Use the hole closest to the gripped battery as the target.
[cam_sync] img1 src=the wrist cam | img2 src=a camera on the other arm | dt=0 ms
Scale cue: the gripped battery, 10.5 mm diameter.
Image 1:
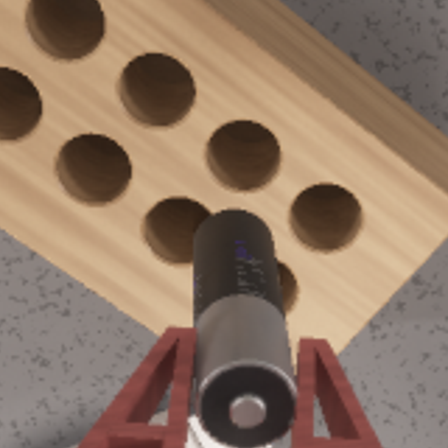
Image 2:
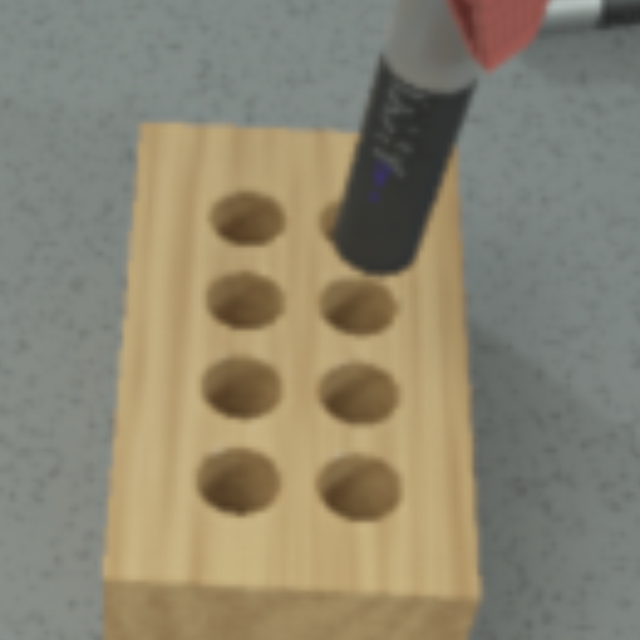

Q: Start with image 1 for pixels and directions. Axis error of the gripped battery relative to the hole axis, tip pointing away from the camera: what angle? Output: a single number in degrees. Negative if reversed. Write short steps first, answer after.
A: If it were straight, the gripped battery would be seen about 25° from end-on
It's seen about 22° from end-on
Its rear end leans 25 - 22 = 3° towards the camera, so its tip points away from the camera
=> 3
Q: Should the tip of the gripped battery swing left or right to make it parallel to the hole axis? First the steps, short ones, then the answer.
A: Tip at (233, 245)
30 mm back along its center line: (242, 347)
If it were straight, that would be at (218, 358)
The difference has a component of 21.6 px right
At about 9.12 px/mm, that's 21.6 / 9.12 = 2.4 mm
Its rear end leans asin(2.4 / 30) = 5° that way, so its tip points left
=> Right
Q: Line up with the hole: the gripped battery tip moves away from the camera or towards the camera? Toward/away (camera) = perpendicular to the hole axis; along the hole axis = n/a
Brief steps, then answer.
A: Image 1: tip at (233, 245), hole at (243, 156)
Image 2: tip at (374, 244), hole at (359, 391)
Let g be the gap along the axis, d the offset away from image 1's camera, and s the offset to the right in image 1
s ≈ 0.2 mm
In image 1 it looks 11.5 mm out along the axis: 0.36 g + 0.93 d = 11.5
In image 2 it looks 16.9 mm out along the axis: 0.66 g - 0.47 d - 0.58 s = 16.9
Solving: g = 27.1 mm, d = 1.9 mm
=> Towards
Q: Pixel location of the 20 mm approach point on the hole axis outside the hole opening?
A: (236, 210)
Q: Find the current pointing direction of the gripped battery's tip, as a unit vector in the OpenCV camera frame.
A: [-0.14, -0.43, 0.89]
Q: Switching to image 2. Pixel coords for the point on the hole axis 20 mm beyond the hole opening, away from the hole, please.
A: (379, 282)
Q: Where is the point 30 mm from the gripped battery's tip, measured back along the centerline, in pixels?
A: (439, 33)
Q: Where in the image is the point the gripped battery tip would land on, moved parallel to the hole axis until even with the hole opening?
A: (348, 397)
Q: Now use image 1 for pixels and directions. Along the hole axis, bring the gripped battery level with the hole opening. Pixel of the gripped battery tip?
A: (243, 168)
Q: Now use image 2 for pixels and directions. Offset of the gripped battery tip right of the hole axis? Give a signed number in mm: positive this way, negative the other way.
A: -1.4
